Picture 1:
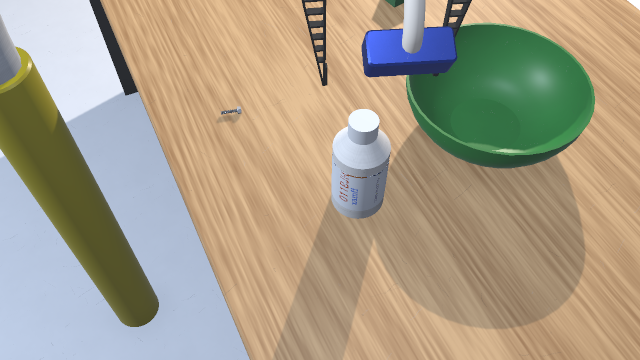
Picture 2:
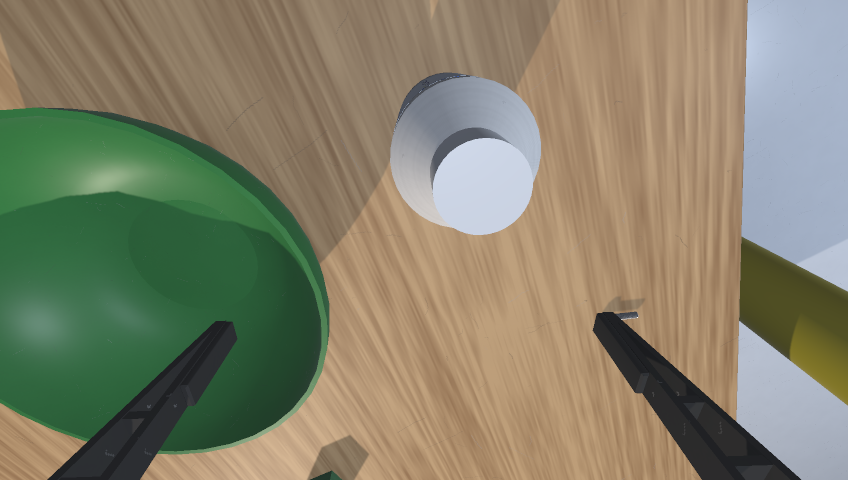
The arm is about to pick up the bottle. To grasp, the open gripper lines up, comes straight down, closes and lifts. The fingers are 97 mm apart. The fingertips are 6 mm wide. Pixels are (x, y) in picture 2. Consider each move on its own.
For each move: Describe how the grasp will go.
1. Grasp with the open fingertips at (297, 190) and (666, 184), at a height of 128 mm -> The fingers miss it, and close on air.
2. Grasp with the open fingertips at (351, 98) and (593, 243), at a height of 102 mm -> It's held firmly, and lifts cleanly.
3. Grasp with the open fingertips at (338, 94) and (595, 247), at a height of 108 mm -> It's held firmly, and lifts cleanly.
